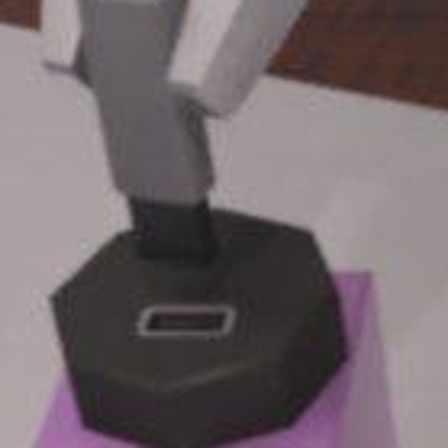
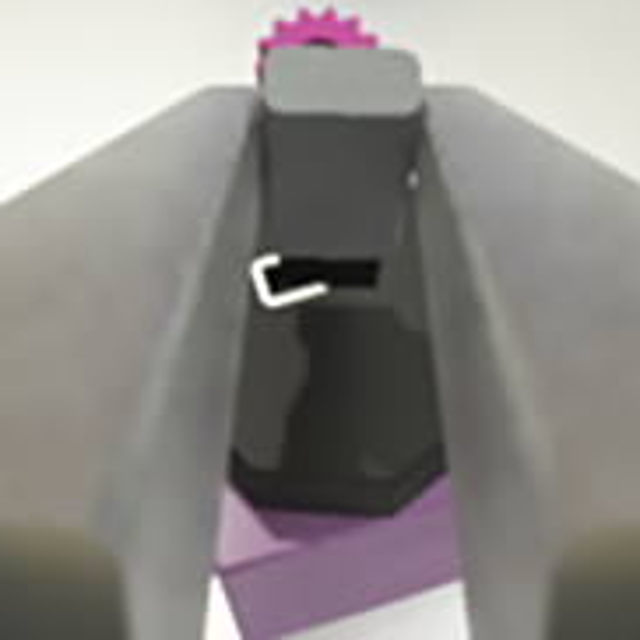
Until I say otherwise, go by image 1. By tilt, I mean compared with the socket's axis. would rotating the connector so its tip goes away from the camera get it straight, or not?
yes
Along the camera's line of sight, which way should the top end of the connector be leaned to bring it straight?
Toward the camera
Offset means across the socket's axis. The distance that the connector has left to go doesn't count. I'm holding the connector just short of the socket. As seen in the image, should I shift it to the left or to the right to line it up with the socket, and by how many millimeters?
To the left, 0.9 mm
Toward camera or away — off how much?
5.0 mm away from the camera.
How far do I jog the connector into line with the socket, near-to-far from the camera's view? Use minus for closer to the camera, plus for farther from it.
-5.0 mm
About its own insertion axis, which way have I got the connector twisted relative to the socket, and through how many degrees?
Clockwise, through 18.2 degrees.
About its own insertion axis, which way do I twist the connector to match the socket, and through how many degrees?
Counterclockwise, through 18.2 degrees.
